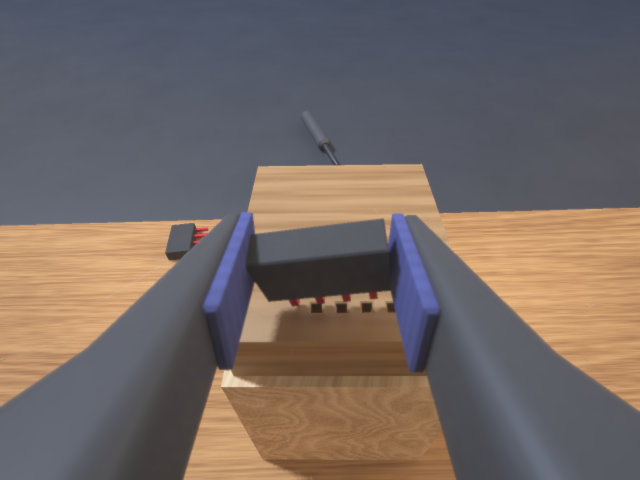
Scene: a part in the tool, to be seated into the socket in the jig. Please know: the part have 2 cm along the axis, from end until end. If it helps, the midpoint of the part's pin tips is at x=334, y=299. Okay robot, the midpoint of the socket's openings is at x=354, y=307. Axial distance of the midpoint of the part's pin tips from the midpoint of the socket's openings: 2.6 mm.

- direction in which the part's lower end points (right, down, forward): [0.18, 0.57, 0.80]
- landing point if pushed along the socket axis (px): x=334, y=306

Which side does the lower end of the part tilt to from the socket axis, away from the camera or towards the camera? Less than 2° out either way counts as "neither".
away

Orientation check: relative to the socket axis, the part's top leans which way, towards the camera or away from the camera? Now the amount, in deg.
9° towards

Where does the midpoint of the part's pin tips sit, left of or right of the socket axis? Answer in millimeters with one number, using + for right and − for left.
-4.1

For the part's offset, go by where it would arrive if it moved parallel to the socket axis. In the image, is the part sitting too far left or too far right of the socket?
Left

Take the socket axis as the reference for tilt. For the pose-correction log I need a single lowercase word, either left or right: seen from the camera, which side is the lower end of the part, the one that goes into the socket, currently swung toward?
right

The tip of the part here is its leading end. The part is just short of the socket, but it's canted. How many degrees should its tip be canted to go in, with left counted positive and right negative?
+9°
